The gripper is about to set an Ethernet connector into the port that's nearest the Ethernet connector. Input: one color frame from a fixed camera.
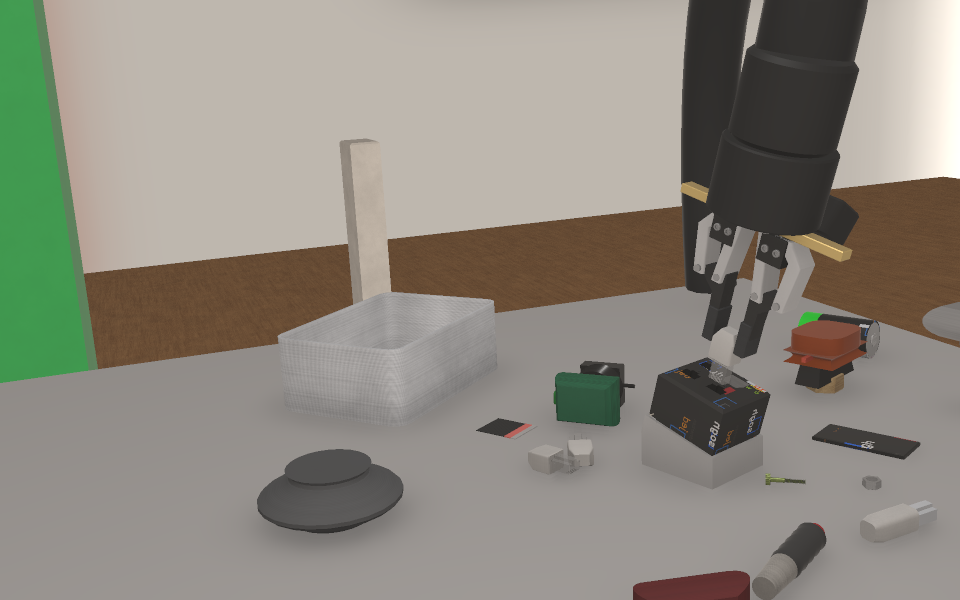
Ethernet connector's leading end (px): (718,380)
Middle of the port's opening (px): (716,389)
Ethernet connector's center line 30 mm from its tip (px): (729,338)
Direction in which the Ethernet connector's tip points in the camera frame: [-0.12, 0.90, 0.43]
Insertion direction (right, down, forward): [-0.12, 0.90, 0.43]
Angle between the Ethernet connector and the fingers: 0 degrees
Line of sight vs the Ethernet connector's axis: 63 degrees
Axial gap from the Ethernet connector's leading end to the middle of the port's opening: 6.7 mm
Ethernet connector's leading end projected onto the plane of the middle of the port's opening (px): (716,389)
